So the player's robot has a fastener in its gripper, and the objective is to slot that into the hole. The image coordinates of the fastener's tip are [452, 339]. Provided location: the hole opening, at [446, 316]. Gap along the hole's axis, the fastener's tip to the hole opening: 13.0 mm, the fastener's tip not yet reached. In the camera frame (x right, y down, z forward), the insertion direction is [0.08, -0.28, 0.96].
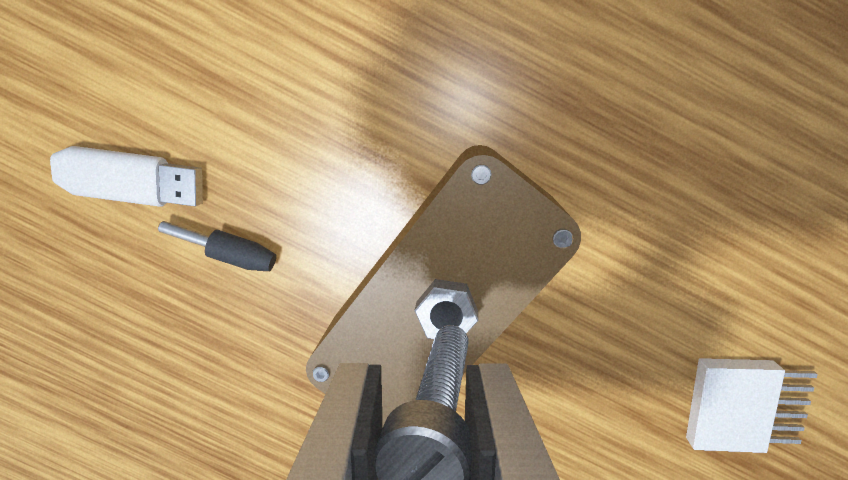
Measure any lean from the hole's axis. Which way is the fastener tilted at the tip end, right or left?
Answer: Right
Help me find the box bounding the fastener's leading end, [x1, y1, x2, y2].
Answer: [435, 324, 468, 353]
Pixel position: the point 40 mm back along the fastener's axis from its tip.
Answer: [421, 462]
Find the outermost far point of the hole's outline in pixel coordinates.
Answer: [445, 331]
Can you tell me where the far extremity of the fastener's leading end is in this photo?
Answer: [451, 353]
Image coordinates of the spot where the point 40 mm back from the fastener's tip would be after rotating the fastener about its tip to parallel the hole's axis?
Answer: [445, 463]
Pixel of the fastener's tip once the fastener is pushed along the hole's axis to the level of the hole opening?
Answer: [453, 315]
